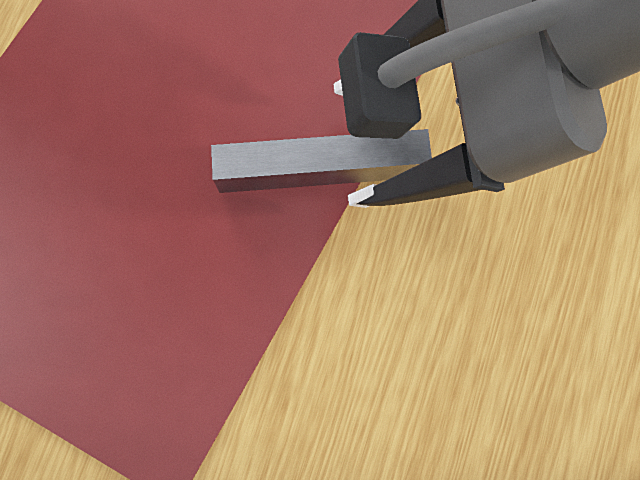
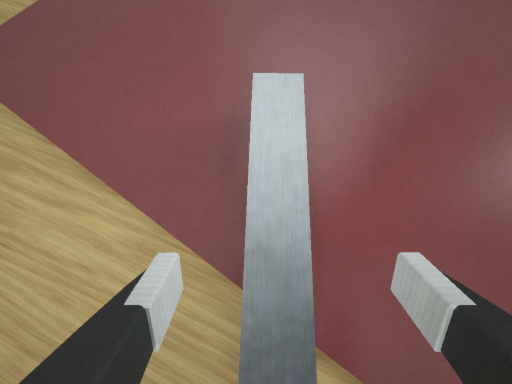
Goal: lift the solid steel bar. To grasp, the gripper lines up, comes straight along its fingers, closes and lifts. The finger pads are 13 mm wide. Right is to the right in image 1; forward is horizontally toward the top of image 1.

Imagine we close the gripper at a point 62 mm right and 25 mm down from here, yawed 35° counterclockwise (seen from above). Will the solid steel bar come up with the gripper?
No
